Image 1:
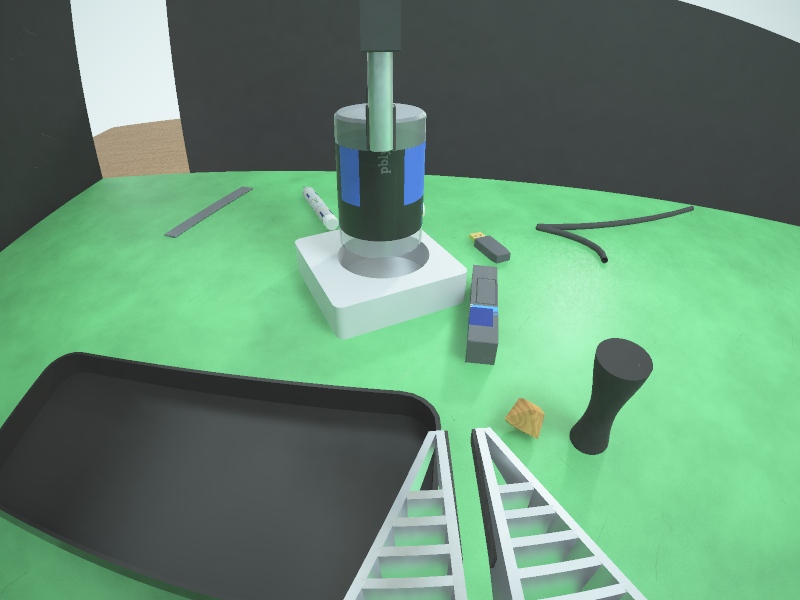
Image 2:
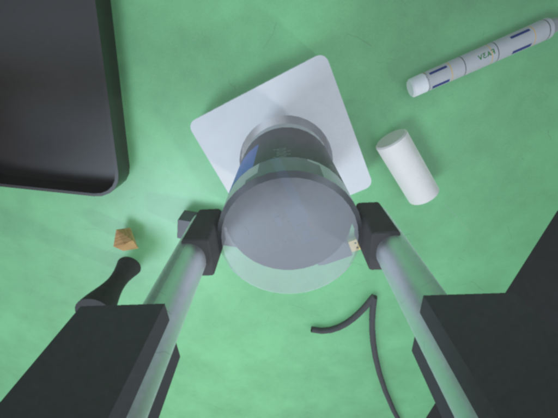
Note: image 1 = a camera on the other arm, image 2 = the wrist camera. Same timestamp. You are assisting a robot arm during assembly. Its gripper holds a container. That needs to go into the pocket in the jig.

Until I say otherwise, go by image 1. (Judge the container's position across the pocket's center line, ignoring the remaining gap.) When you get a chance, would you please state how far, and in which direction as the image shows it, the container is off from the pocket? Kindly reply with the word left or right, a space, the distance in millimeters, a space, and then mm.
left 1.6 mm
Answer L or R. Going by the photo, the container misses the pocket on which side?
L
